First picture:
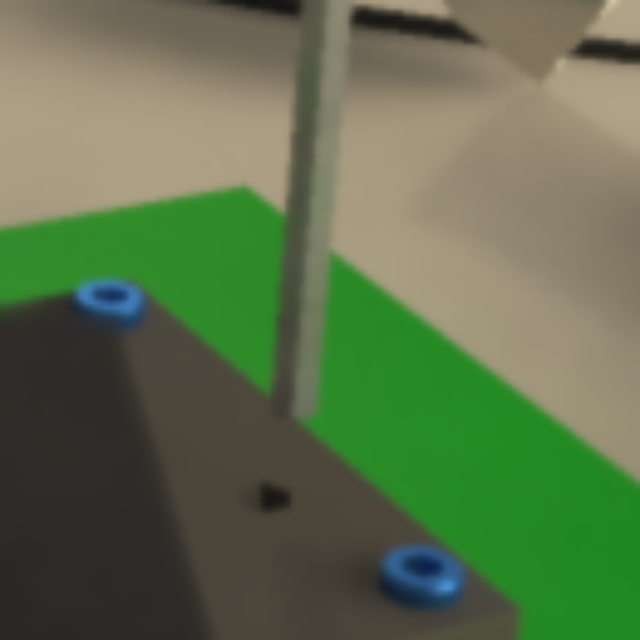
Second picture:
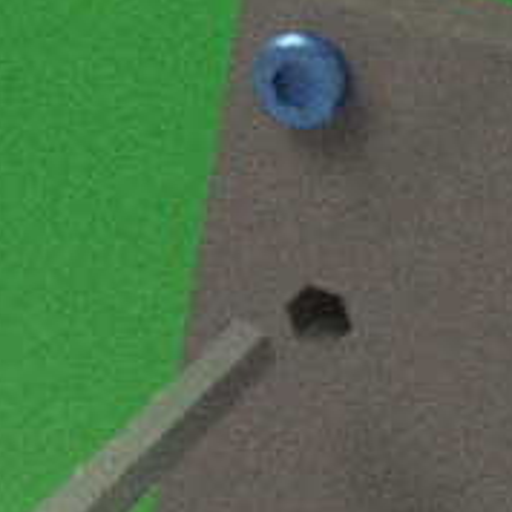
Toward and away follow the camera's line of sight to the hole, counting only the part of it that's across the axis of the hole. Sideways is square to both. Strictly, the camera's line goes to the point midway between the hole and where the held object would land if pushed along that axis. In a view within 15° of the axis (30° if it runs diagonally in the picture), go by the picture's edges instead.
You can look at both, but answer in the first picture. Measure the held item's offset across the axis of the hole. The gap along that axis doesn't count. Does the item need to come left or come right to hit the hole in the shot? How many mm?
Left, 1.8 mm
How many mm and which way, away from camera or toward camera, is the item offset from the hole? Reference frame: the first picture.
1.3 mm away from the camera.
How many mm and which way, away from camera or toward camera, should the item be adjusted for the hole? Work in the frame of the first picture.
1.3 mm toward the camera.
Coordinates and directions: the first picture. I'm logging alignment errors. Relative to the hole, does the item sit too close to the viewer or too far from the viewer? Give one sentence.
It sits too far from the viewer.
